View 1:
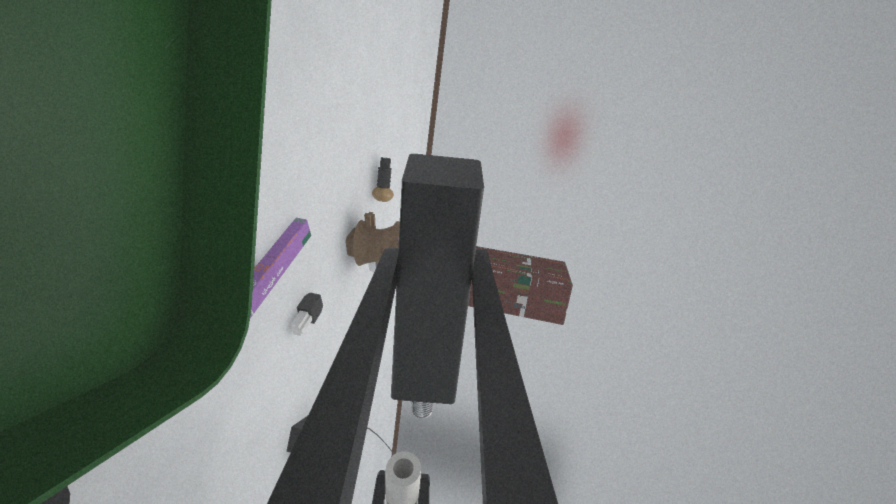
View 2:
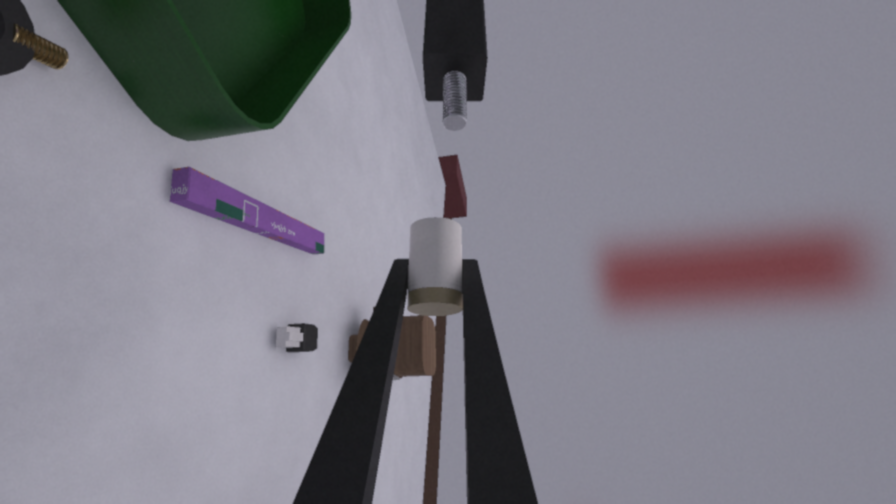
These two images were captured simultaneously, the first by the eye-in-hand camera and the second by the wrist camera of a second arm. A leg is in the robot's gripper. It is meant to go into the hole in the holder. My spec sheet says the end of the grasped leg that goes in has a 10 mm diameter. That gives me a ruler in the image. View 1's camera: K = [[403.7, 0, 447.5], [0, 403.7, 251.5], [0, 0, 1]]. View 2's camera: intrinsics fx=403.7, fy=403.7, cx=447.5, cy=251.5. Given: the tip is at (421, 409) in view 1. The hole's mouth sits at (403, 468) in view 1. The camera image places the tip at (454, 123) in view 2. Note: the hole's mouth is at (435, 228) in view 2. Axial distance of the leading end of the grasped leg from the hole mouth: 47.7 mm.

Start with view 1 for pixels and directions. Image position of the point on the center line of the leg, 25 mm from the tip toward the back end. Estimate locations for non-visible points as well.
(425, 373)
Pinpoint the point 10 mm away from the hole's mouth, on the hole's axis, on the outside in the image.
(403, 457)
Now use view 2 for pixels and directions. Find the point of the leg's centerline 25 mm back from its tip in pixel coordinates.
(454, 76)
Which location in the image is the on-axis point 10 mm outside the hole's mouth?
(436, 204)
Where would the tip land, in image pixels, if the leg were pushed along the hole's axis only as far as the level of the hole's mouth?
(455, 230)
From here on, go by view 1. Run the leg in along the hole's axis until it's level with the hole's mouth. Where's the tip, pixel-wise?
(417, 466)
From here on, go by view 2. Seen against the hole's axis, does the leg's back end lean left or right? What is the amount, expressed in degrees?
1° right
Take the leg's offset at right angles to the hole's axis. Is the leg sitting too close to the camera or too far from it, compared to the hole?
Too far
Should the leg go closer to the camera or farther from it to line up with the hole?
Closer
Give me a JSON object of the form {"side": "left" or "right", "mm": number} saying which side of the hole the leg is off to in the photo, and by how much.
{"side": "right", "mm": 7.1}
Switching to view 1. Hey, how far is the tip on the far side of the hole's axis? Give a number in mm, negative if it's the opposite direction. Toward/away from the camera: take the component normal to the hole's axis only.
1.1
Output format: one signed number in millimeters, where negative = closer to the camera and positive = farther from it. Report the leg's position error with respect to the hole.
1.1
